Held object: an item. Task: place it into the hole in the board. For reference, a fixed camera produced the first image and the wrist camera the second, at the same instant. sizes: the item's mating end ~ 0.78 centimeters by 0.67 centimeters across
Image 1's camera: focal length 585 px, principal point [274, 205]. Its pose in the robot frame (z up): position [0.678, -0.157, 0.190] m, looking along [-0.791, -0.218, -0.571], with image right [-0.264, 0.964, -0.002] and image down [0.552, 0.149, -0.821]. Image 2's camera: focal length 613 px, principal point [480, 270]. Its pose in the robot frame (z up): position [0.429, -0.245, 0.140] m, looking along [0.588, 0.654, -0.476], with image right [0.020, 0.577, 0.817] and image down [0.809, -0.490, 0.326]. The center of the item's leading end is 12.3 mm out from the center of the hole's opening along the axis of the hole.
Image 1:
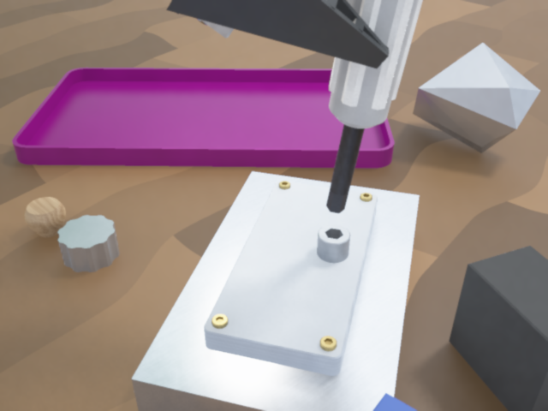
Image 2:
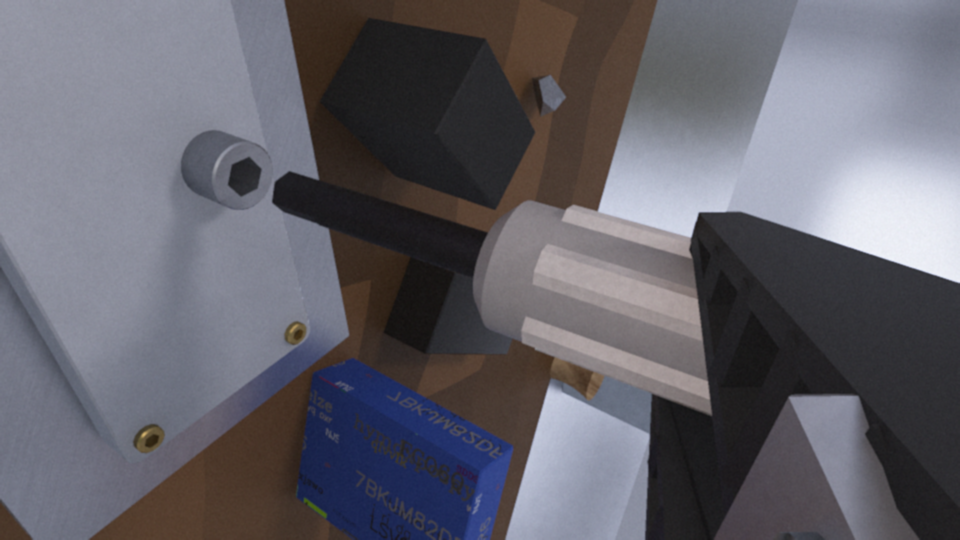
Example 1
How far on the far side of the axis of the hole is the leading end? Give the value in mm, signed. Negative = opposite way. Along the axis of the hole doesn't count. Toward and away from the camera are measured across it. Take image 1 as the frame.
0.8

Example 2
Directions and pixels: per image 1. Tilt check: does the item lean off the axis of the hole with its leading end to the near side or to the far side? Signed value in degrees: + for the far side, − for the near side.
3.9

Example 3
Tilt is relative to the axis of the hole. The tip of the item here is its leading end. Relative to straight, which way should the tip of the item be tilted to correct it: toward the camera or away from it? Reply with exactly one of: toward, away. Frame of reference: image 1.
toward

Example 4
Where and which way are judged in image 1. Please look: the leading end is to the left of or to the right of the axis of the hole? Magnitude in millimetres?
0.3 mm left

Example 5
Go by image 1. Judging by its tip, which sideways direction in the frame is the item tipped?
Left

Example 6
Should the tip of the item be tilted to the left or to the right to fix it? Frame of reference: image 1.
The tip should be tilted to the right.

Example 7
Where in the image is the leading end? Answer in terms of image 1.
[335, 208]

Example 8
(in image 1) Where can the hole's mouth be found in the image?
[334, 233]

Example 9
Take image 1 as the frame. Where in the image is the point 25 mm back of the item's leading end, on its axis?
[346, 158]

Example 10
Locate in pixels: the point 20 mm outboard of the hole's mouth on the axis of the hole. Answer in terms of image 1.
[336, 194]

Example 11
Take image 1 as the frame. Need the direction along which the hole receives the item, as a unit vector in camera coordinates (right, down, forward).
[0.00, 0.82, 0.57]

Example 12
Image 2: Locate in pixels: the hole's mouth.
[245, 176]

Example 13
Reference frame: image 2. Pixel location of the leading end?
[284, 191]

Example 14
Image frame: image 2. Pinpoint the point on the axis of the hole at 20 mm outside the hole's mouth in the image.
[315, 205]

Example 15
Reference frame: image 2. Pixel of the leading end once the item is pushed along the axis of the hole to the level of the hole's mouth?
[242, 174]

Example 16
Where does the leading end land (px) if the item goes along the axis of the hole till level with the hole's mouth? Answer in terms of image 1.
[333, 232]
